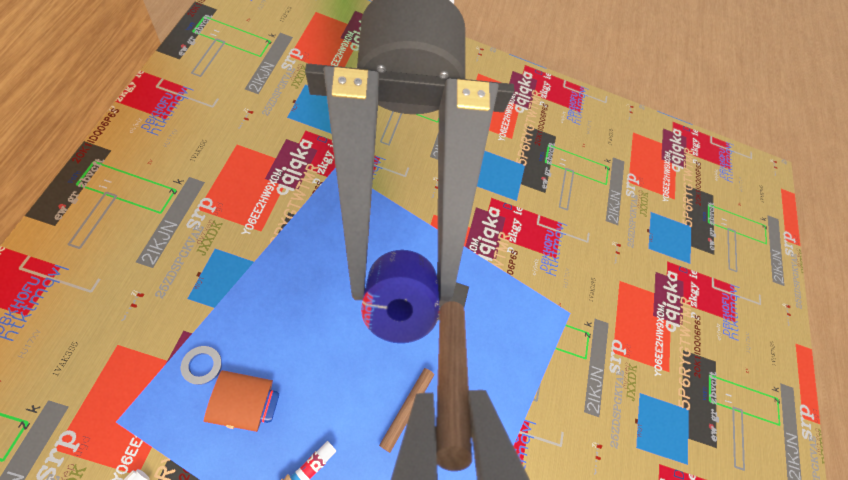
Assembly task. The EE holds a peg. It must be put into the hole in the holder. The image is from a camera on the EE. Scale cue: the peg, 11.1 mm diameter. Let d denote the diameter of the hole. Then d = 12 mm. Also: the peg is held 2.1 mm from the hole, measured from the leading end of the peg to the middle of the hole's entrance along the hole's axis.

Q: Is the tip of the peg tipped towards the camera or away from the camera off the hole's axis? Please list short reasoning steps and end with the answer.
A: Tip at (452, 311)
50 mm back along its center line: (453, 397)
If it were straight, that would be at (461, 393)
The difference has a component of 4.2 px away from the camera
At about 2.25 px/mm, that's 4.2 / 2.25 = 1.9 mm
Its back end leans asin(1.9 / 50) = 2° that way, so its tip points towards the camera
Answer: Towards

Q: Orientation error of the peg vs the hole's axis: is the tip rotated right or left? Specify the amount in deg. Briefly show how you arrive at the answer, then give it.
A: Tip at (452, 311)
50 mm back along its center line: (453, 397)
If it were straight, that would be at (461, 393)
The difference has a component of 8.3 px left
At about 2.92 px/mm, that's 8.3 / 2.92 = 2.8 mm
Its back end leans asin(2.8 / 50) = 3° that way, so its tip points right
Answer: Right, 3°

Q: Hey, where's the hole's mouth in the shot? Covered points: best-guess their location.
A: (399, 310)

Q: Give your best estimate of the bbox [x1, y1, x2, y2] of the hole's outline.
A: [386, 298, 413, 321]

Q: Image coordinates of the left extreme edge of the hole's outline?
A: (386, 310)

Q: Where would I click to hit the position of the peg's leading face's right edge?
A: (464, 312)

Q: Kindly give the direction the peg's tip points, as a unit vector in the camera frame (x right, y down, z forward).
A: [0.05, -0.45, 0.89]

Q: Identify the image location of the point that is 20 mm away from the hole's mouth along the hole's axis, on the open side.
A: (397, 337)

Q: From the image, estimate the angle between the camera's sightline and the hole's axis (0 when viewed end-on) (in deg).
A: 33°

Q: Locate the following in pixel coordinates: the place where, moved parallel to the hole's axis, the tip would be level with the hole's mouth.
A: (451, 309)

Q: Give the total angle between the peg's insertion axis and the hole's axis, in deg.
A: 4°
